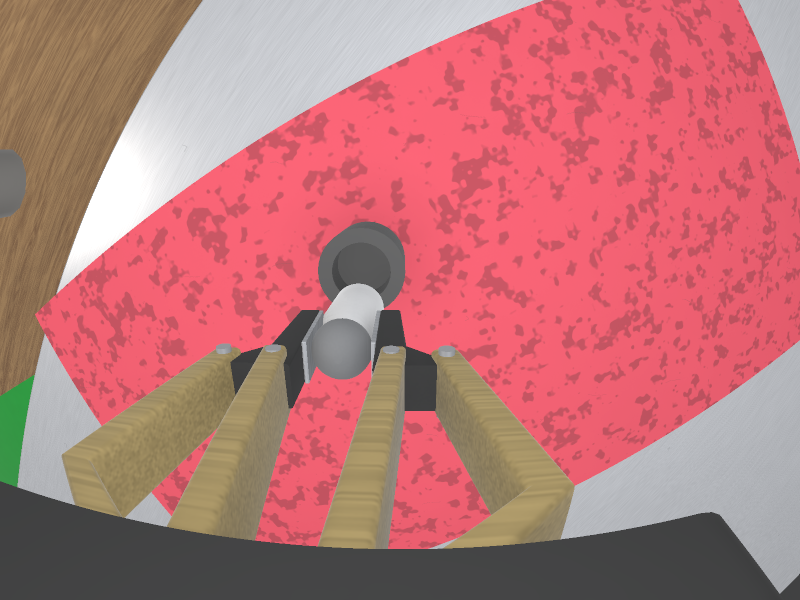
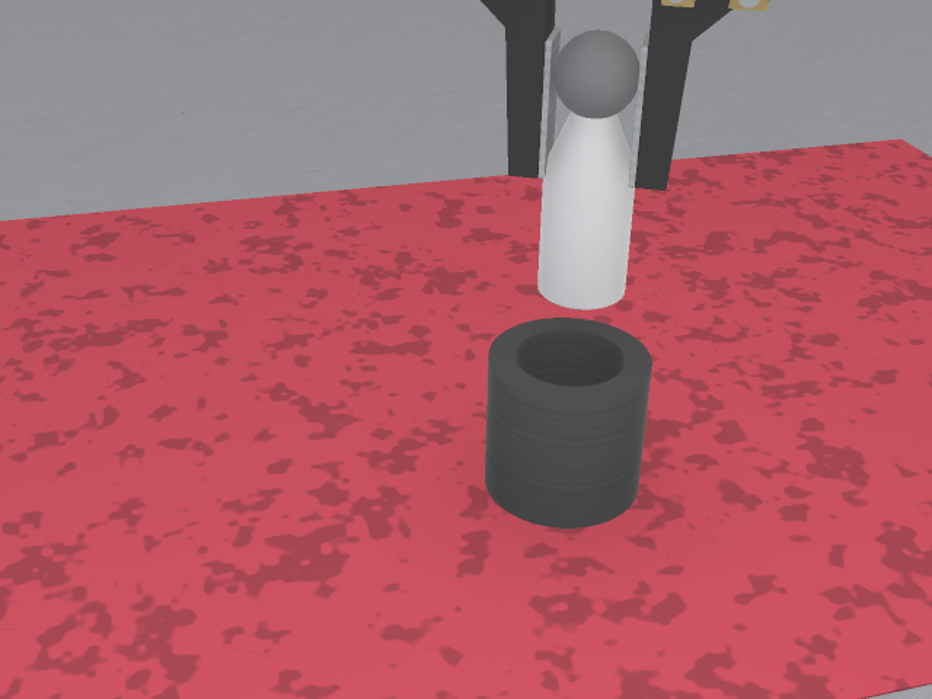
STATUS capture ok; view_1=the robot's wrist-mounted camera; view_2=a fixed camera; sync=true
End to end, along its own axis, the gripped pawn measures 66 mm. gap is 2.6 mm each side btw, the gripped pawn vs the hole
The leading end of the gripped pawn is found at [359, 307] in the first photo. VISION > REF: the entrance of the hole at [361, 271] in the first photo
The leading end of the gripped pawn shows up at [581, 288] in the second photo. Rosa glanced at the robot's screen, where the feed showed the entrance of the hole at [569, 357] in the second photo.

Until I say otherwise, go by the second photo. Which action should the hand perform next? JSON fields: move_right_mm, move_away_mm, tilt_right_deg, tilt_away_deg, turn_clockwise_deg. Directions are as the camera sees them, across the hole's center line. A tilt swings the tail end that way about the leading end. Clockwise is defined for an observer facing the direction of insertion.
{"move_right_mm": -1.6, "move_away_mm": -13.7, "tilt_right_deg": 0, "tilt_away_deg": 2, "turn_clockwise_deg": 0}
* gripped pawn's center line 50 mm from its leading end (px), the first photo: [344, 343]
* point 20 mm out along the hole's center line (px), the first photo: [356, 281]
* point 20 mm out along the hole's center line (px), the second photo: [575, 285]
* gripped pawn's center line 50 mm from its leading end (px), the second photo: [595, 99]
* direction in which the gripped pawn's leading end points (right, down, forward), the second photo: [-0.01, 0.84, 0.53]
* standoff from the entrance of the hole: 12.1 mm
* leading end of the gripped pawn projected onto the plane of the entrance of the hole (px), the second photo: [578, 330]
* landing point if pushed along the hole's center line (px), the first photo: [361, 300]
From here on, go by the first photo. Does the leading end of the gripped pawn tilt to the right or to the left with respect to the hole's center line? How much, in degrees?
right, 0.1 degrees
